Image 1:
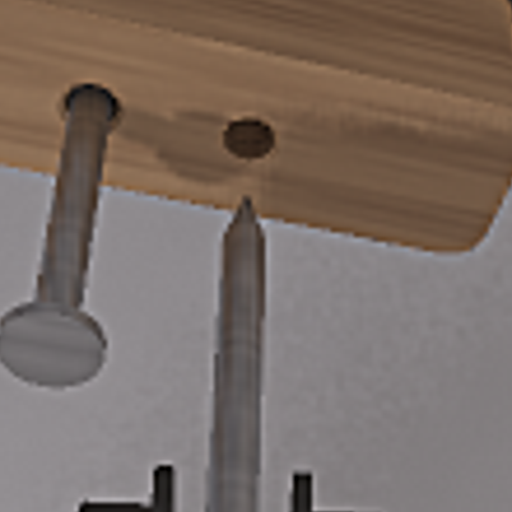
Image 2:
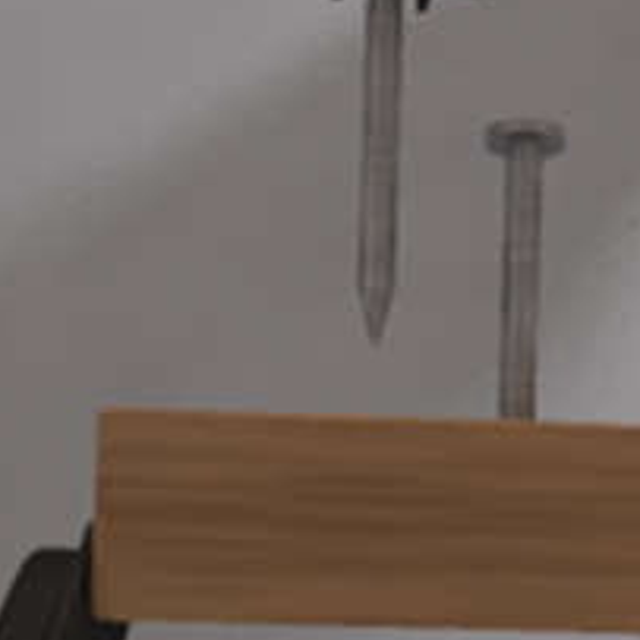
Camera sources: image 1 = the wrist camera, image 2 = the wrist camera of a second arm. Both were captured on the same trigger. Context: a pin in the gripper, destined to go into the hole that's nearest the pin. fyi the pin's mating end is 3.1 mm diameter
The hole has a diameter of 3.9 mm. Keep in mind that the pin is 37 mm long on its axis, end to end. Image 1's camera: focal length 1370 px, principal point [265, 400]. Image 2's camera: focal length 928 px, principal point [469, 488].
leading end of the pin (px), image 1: [246, 198]
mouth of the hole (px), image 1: [248, 142]
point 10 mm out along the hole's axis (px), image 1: [244, 232]
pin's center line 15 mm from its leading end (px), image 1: [239, 349]
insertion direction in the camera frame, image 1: [0.02, -0.76, 0.66]
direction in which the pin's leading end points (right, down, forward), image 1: [0.02, -0.76, 0.66]
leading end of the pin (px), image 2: [375, 345]
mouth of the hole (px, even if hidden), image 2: [372, 421]
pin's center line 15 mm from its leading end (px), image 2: [380, 166]
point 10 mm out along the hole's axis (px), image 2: [376, 302]
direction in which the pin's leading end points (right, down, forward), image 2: [-0.03, 1.00, 0.00]
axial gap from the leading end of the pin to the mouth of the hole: 6 mm
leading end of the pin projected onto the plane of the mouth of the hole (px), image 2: [372, 421]
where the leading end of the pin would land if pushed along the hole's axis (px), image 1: [248, 142]
